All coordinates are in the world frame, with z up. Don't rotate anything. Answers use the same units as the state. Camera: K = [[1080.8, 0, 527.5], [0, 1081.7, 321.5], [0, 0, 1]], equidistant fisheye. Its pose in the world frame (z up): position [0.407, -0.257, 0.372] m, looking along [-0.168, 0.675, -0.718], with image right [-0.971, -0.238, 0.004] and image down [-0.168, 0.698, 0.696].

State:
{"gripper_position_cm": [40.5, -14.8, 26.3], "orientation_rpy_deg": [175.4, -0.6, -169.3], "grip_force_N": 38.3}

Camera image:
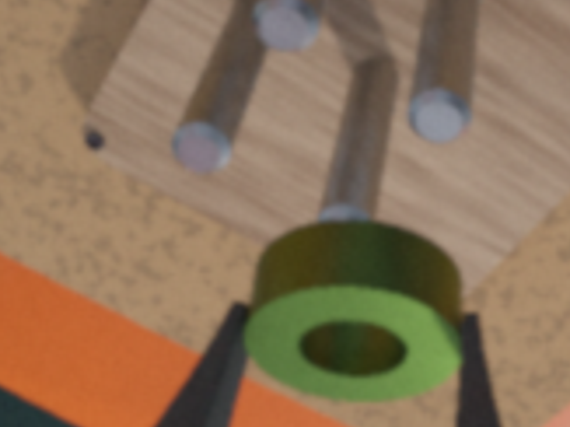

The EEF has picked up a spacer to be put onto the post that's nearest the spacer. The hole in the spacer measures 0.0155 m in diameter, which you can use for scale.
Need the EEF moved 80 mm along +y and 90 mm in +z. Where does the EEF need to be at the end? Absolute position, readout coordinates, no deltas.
[40.5, -6.8, 35.3]
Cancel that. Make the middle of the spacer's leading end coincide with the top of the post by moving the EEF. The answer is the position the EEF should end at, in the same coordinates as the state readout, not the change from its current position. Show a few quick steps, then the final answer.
Now at [40.5, -14.8, 26.3]
Move by [-0.9, 0.3, -4.9]
x: 40.5 - 0.9 = 39.6
y: -14.8 + 0.3 = -14.5
z: 26.3 - 4.9 = 21.4
Answer: [39.6, -14.5, 21.4]
